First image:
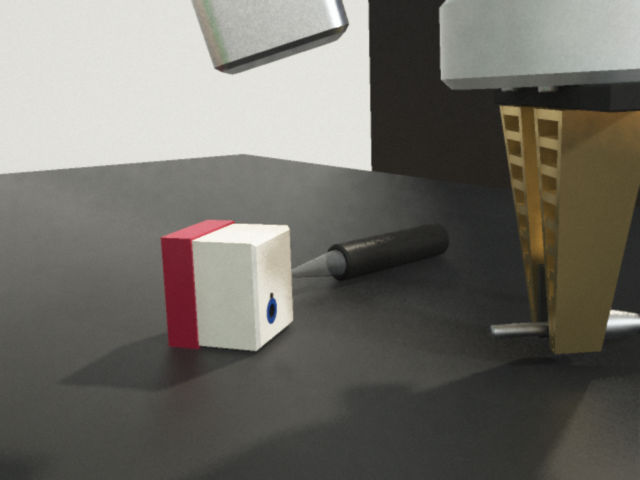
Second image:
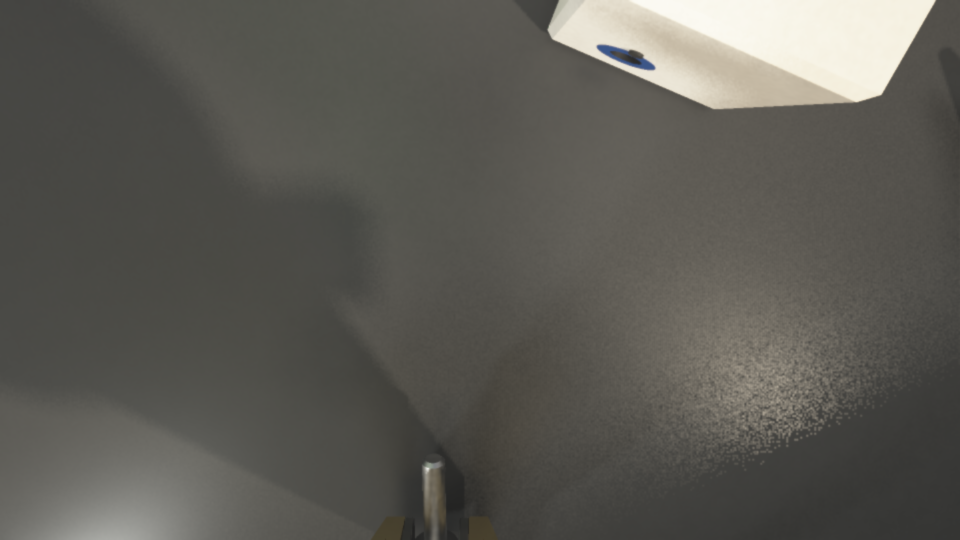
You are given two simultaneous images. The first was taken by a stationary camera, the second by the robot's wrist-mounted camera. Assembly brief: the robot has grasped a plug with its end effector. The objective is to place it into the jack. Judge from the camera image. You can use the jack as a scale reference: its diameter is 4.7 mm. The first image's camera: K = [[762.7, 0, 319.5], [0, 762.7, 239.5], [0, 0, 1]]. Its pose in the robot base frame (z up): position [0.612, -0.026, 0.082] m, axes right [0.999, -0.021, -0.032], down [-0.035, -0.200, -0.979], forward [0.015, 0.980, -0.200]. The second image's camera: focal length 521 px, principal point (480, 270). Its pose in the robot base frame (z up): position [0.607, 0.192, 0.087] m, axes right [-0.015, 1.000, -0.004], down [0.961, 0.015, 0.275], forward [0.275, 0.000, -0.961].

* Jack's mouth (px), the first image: (271, 310)
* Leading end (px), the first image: (490, 332)
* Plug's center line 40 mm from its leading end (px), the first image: (627, 323)
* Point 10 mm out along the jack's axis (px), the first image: (300, 312)
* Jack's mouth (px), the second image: (625, 57)
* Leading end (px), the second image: (433, 458)
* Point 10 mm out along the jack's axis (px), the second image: (594, 128)
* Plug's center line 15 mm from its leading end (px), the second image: (435, 531)
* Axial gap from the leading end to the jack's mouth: 69.8 mm
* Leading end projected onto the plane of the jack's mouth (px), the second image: (608, 51)
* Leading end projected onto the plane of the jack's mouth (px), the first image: (268, 315)

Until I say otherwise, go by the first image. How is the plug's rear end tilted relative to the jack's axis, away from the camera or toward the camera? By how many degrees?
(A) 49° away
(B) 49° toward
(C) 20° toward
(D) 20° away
D

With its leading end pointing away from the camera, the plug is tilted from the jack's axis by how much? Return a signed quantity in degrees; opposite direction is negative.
-20

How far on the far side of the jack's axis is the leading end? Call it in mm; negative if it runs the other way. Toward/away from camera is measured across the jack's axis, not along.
-2.1

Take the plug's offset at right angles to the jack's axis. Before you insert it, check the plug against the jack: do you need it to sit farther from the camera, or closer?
Farther

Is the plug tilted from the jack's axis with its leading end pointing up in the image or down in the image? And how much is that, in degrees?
Down, 8°

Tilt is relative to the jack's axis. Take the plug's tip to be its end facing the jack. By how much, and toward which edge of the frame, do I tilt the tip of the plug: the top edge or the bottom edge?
8° toward the top edge
